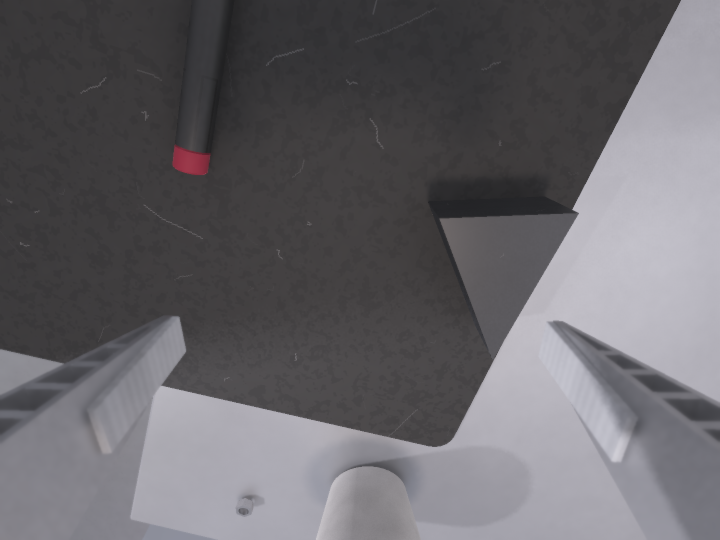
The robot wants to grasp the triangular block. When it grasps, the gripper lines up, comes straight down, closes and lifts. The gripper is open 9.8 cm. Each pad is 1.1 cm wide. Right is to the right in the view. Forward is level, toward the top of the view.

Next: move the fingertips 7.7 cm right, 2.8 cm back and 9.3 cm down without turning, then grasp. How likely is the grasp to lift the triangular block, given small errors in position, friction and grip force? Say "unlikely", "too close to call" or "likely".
too close to call
